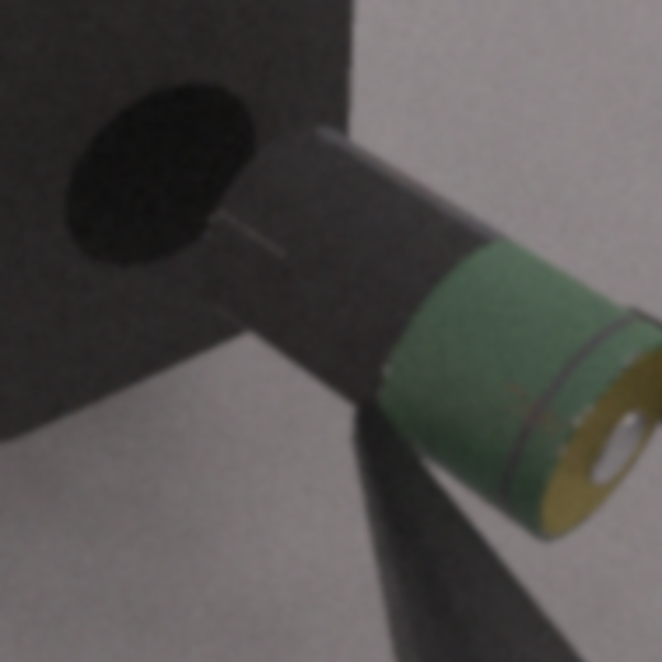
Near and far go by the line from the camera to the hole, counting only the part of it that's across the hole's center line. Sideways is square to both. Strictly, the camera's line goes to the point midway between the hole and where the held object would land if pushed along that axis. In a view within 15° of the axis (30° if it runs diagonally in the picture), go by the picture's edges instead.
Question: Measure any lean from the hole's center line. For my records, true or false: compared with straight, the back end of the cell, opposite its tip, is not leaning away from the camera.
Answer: False

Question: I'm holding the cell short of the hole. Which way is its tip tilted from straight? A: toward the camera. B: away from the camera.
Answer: A

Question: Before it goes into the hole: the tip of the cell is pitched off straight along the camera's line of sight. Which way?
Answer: Toward the lens

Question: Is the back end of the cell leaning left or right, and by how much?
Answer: Right, 11°

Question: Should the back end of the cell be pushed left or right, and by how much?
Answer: Left, 11°

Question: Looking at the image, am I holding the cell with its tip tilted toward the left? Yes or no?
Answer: Yes

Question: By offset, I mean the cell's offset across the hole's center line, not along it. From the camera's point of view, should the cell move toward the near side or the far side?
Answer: Toward the near side.

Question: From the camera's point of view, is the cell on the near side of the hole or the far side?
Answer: The far side.

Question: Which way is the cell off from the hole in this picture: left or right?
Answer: right
